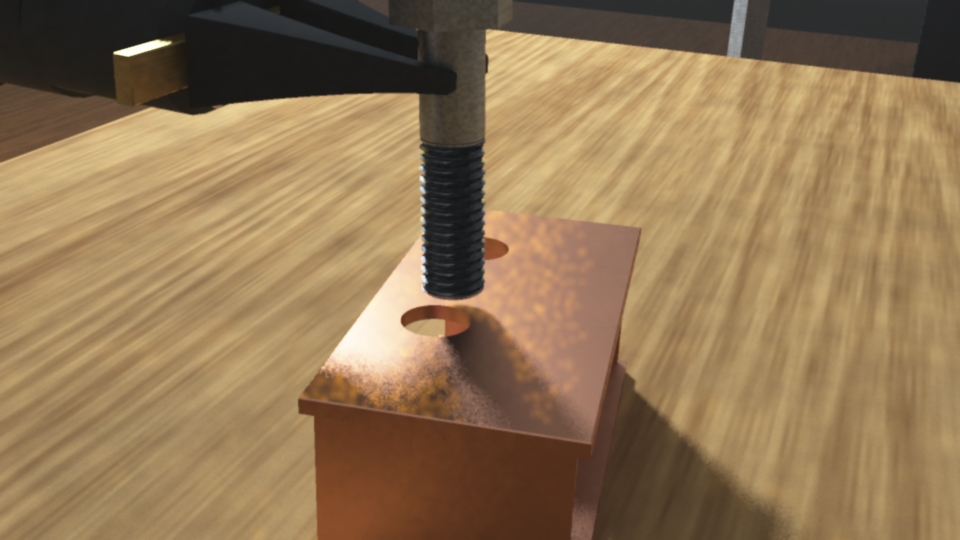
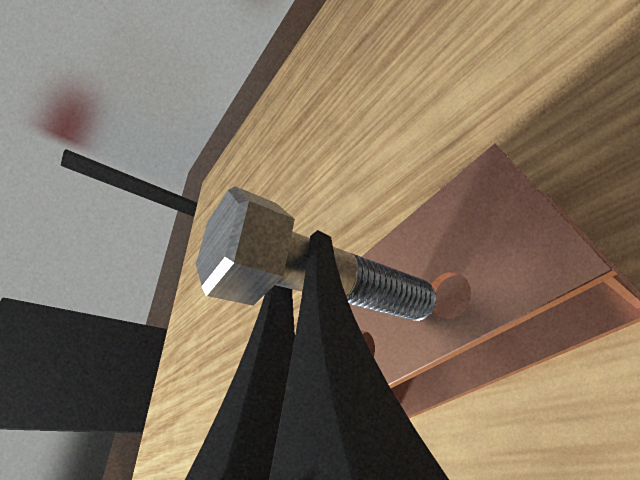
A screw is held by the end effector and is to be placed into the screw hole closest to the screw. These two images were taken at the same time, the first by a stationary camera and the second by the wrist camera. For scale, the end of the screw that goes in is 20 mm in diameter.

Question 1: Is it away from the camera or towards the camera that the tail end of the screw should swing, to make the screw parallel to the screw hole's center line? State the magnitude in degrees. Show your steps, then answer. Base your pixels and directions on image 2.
If it were straight, the screw would be seen about 39° from end-on
It's seen about 39° from end-on
Its tail end leans 39 - 39 = 0°
Final answer: 0°
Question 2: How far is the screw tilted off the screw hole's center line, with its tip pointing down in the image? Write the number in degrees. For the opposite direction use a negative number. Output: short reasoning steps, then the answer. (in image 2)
Tip at (418, 300)
50 mm back along its center line: (338, 274)
If it were straight, that would be at (338, 269)
The difference has a component of 5.7 px down in the image
At about 2.57 px/mm, that's 5.7 / 2.57 = 2.2 mm
Its tail end leans asin(2.2 / 50) = 3° that way, so its tip points up in the image
Final answer: -3
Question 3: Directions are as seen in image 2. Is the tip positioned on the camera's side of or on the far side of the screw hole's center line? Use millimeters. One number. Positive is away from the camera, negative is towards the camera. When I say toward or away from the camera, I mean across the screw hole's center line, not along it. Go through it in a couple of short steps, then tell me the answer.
Image 2: tip at (418, 300), screw hole at (448, 295)
Image 1: tip at (453, 288), screw hole at (435, 320)
Let g be the gap along the axis, d the offset away from image 2's camera, and s the offset downward in image 2
s ≈ 7.4 mm
In image 2 it looks 10.8 mm out along the axis: 0.58 g + 0.81 d - 0.03 s = 10.8
In image 1 it looks 10.0 mm out along the axis: 0.89 g + 0.19 d + 0.41 s = 10.0
Solving: g = 5.8 mm, d = 9.4 mm
Final answer: +9.4
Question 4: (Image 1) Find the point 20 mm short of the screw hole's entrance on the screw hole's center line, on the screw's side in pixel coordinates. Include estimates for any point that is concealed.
(437, 260)
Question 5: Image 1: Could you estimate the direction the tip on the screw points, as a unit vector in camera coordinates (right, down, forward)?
[0.00, 0.93, 0.37]
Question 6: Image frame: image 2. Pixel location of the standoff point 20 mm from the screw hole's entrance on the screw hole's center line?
(421, 283)
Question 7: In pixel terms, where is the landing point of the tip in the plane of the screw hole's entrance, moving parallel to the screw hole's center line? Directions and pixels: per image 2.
(426, 303)
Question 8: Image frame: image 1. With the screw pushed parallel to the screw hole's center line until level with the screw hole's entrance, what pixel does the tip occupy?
(452, 305)
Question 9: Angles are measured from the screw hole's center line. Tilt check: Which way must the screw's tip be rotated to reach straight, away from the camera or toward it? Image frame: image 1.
The tip must be rotated 2° away from the camera.
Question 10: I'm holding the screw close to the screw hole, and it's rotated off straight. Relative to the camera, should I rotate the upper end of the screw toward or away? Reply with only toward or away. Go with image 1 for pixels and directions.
toward
